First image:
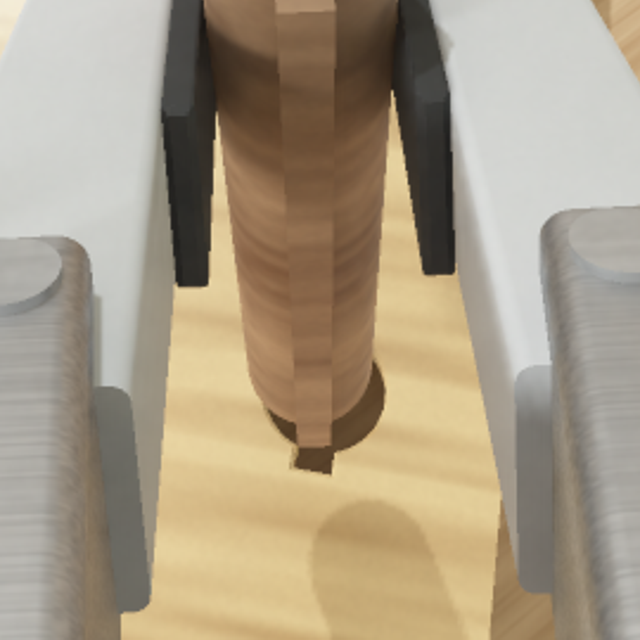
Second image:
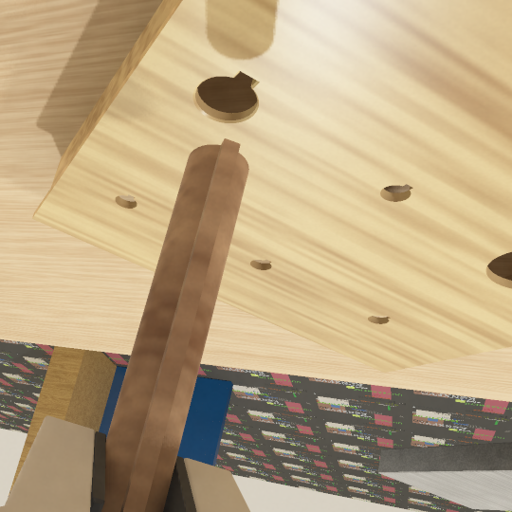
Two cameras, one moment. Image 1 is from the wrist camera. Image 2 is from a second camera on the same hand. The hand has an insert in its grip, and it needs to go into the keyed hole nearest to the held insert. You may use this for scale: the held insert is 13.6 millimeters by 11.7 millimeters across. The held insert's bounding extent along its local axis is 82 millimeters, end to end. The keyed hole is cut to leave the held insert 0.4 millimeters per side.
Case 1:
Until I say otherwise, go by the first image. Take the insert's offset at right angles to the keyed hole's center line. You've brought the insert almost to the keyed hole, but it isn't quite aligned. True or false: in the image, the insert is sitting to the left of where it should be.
True

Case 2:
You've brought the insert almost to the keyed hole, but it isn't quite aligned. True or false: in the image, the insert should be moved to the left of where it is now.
False

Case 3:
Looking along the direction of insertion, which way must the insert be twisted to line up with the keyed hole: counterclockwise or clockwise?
clockwise

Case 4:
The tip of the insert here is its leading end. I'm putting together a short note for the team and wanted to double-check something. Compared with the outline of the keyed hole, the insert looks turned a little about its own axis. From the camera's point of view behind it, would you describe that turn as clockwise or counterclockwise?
Counterclockwise

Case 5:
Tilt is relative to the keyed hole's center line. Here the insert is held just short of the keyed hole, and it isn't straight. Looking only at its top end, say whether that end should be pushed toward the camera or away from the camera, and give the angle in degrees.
Away from the camera, 3°

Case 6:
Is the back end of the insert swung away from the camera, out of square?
No

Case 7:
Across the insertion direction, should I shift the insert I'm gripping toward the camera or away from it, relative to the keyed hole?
I should shift it away from the camera.
